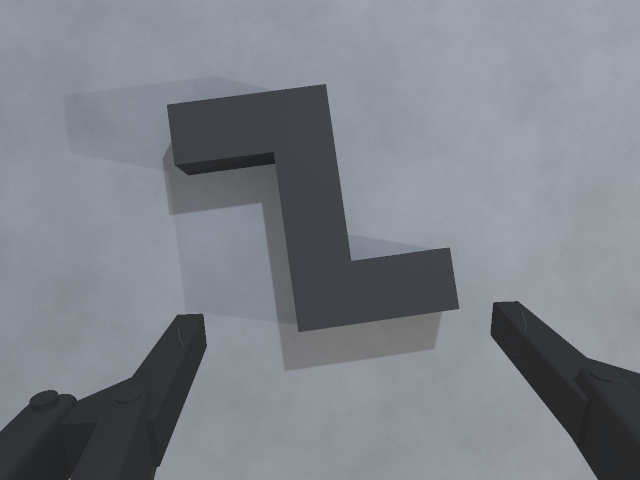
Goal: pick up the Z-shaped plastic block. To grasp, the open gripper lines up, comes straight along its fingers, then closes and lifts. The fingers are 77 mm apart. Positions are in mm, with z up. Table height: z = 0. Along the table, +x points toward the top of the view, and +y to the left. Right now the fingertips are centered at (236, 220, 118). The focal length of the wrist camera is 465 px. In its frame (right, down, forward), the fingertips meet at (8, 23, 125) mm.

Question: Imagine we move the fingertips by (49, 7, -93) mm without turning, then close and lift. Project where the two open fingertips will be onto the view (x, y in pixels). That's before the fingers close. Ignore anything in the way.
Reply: (235, 198) and (397, 193)

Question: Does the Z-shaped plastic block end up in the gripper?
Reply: Yes.

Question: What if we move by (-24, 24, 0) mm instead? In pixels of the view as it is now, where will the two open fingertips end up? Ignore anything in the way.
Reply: (112, 422) and (404, 409)

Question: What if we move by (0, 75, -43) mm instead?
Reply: (20, 314) and (237, 305)

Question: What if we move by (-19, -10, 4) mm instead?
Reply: (238, 405) and (534, 392)

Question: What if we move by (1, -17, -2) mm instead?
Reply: (270, 325) and (550, 314)

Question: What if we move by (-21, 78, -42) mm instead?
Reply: (7, 376) and (228, 366)

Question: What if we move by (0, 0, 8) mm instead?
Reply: (197, 335) and (504, 323)

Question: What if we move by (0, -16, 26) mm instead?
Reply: (251, 348) and (609, 333)
